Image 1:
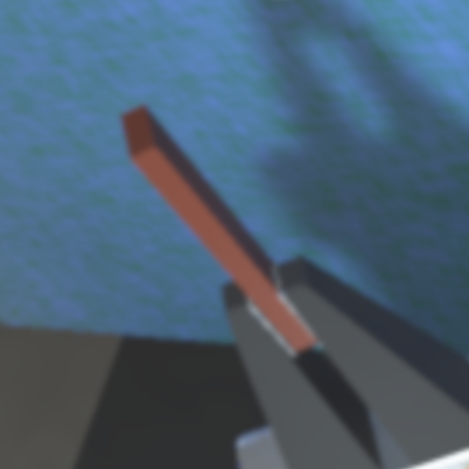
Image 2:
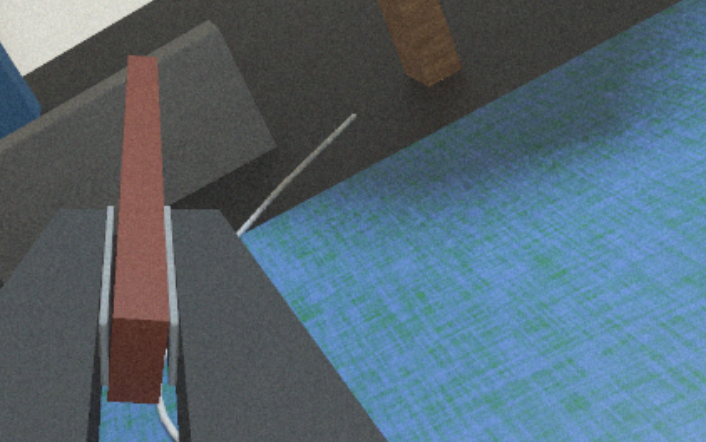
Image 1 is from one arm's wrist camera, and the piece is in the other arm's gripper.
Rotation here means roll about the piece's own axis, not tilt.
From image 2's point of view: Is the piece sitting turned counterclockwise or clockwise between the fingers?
Clockwise
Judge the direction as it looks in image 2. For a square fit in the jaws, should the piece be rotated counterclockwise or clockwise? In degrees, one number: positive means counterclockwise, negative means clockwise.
4
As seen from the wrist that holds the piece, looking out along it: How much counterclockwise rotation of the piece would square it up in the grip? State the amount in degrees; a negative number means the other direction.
4
